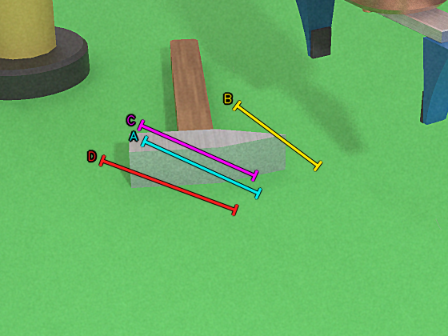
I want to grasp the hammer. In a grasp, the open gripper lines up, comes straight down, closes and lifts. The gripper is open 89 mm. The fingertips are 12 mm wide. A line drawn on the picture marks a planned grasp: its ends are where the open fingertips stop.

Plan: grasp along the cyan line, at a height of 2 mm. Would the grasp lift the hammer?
Yes
